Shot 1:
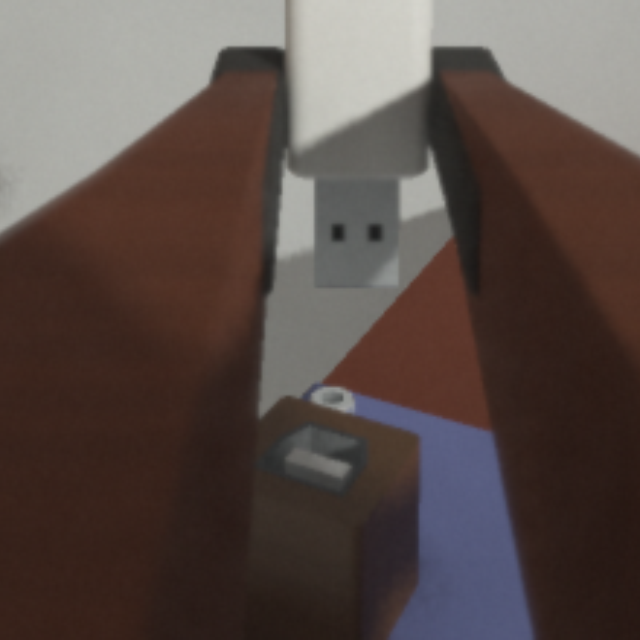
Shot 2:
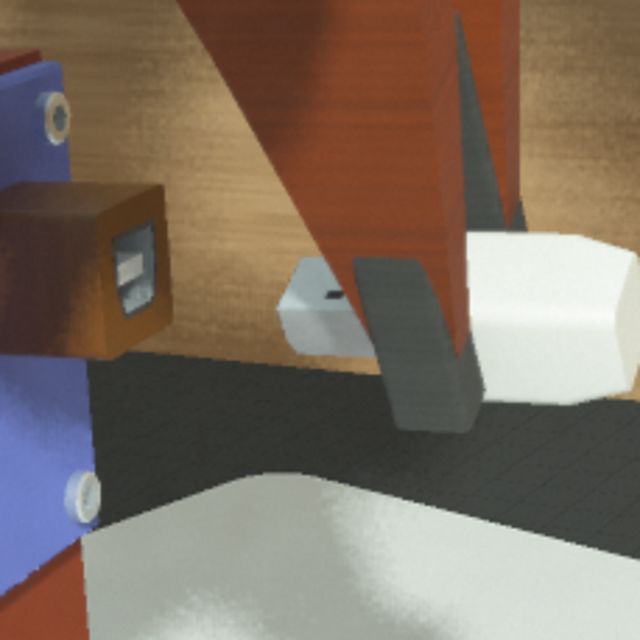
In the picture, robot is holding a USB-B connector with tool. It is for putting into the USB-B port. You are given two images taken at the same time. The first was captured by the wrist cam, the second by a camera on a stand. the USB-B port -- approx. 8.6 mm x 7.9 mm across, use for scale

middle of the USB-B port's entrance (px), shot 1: [318, 455]
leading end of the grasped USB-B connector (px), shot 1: [355, 270]
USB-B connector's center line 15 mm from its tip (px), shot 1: [355, 124]
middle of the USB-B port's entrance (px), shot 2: [136, 270]
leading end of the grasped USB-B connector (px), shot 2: [295, 308]
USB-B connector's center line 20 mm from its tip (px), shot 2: [481, 316]
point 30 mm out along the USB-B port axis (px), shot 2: [402, 279]
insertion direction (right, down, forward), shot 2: [-0.94, -0.02, 0.34]
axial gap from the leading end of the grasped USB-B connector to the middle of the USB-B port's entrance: 19.1 mm
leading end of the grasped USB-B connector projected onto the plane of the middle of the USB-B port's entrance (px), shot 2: [127, 302]
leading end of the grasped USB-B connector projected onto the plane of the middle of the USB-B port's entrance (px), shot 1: [354, 447]
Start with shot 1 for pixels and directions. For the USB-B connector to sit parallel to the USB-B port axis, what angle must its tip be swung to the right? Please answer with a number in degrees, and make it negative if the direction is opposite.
0
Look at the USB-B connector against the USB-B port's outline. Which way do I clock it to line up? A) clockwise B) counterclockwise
A
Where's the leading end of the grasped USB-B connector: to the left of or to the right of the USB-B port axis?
right
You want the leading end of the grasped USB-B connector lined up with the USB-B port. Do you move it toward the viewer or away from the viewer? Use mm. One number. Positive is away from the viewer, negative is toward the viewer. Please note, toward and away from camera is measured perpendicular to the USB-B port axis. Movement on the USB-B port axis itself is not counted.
-1.4
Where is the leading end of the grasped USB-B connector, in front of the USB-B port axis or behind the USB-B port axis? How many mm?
behind, 1.4 mm
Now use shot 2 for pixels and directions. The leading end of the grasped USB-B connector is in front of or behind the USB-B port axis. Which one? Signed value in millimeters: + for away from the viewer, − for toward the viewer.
-1.8
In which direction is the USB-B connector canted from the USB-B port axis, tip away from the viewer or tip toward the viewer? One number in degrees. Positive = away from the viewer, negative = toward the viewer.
0
